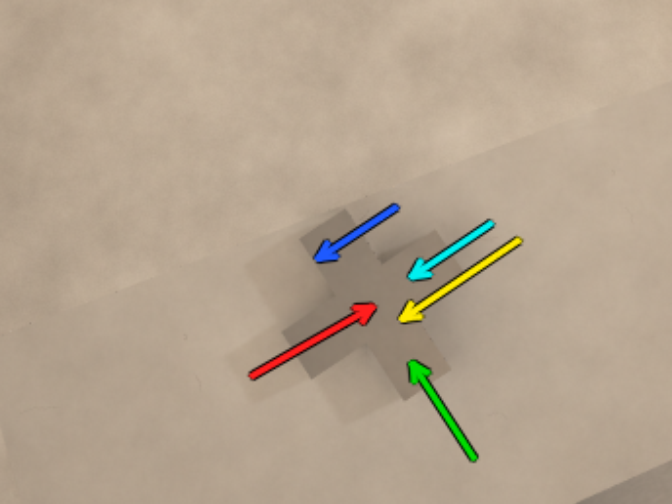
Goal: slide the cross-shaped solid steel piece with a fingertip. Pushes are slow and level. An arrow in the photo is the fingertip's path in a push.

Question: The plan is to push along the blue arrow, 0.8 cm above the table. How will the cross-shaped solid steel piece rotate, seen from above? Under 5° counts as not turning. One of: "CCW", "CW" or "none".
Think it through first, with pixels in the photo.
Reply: The push goes from (395, 207) to (318, 258).
In the photo, it goes mostly left.
The center of mass is at (374, 303).
The push's line passes above the center of mass.
Pushing left, above the center of mass, turns it counterclockwise.
Answer: CCW
